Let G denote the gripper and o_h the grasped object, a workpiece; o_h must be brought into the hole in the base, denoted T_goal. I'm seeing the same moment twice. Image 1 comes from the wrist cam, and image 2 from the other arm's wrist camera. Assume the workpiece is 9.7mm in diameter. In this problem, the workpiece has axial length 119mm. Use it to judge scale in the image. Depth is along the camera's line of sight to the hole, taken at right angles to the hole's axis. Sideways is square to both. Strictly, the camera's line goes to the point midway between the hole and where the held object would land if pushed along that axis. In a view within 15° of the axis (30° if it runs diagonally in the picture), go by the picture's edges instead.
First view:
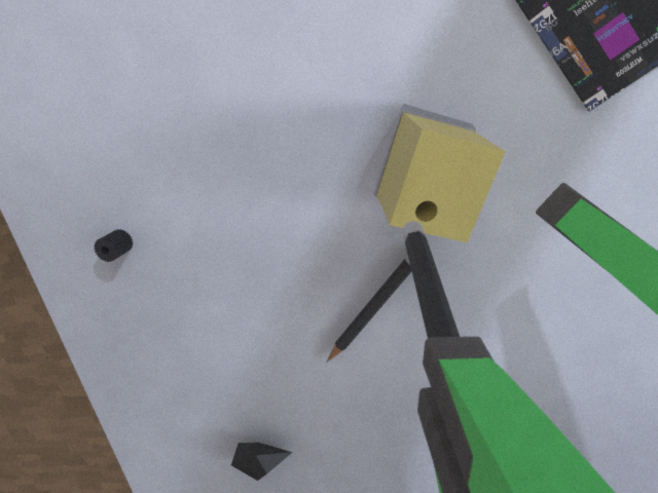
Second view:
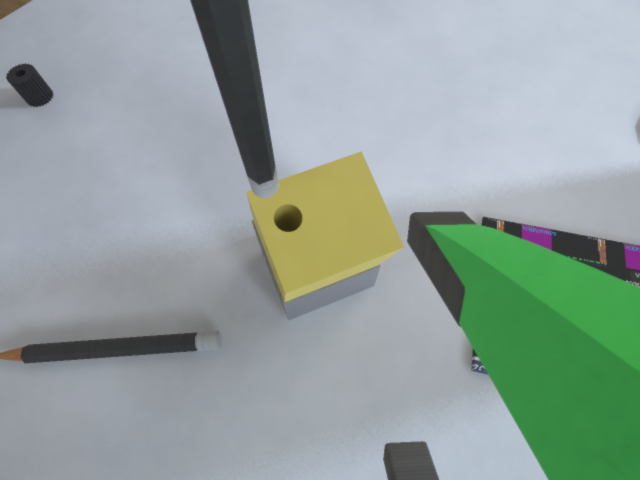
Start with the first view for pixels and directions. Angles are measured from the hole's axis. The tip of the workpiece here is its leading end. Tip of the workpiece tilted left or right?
Right
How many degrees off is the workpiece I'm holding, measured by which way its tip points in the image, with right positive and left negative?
5°
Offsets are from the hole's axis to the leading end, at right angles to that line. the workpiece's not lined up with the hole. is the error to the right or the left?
to the left
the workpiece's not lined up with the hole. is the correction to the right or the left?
to the right
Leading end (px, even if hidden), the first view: [412, 229]
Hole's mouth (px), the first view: [426, 211]
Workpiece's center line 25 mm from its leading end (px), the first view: [419, 253]
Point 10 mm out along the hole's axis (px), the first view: [431, 218]
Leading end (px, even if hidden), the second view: [265, 186]
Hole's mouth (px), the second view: [288, 218]
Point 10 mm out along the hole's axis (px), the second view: [288, 210]
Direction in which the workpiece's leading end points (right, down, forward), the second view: [-0.01, 0.28, 0.96]
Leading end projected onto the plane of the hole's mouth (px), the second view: [266, 200]
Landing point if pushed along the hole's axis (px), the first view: [405, 216]
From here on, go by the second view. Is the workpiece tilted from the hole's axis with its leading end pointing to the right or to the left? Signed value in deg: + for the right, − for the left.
3
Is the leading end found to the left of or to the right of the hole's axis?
Left
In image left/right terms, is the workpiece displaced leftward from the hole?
Yes
